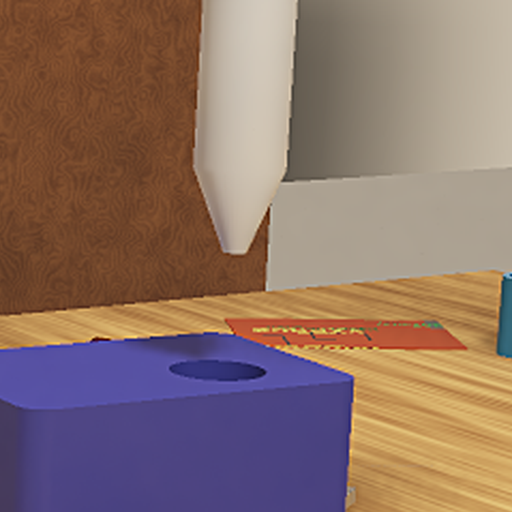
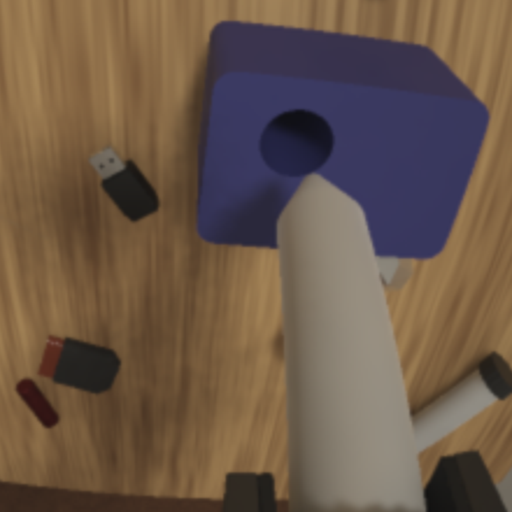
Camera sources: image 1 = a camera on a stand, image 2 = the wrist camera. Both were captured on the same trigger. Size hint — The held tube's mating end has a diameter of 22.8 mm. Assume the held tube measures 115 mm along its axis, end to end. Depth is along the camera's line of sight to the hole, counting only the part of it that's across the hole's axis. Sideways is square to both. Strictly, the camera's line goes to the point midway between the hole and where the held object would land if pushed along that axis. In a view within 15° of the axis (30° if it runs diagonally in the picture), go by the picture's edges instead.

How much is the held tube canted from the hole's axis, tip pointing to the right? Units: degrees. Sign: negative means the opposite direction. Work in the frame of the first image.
-0.5
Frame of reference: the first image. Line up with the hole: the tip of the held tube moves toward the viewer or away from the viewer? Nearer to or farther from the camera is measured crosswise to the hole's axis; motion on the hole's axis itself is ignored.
away
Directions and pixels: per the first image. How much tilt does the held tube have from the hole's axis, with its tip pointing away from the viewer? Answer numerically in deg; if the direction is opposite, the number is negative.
-3.5
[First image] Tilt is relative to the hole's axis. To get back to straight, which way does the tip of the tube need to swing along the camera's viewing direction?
Away from the camera
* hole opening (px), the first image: [217, 370]
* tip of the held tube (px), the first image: [234, 252]
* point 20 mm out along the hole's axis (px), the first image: [221, 292]
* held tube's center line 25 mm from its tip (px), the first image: [240, 150]
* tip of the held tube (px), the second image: [312, 182]
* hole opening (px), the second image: [296, 144]
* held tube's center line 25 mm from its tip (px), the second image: [323, 239]
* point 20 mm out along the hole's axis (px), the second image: [306, 175]
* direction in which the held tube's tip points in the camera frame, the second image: [0.14, -0.56, 0.82]
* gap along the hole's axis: 31 mm
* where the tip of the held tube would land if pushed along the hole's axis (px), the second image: [297, 132]
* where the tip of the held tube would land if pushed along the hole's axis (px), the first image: [228, 373]
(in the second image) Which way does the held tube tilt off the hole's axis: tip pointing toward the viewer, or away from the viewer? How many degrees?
1.4° toward
